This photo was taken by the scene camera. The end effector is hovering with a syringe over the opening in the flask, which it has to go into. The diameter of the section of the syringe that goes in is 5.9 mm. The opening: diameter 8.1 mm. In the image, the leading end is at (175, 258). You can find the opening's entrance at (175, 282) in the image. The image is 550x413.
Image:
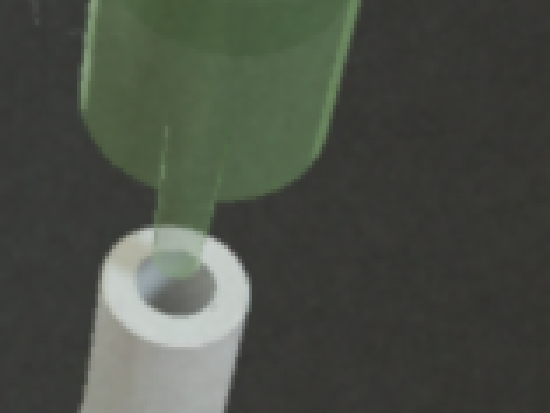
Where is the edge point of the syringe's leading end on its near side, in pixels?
(172, 277)
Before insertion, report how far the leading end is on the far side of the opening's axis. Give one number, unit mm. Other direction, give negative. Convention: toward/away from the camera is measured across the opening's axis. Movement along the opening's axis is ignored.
0
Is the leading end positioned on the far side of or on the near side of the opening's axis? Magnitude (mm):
0 mm
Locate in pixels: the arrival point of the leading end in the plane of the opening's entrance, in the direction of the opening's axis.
(171, 282)
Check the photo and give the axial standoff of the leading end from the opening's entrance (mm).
4
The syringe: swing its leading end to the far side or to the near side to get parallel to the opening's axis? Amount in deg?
0 degrees
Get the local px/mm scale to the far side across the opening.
8.2
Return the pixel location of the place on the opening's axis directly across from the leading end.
(179, 257)
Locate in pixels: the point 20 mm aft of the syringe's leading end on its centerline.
(198, 127)
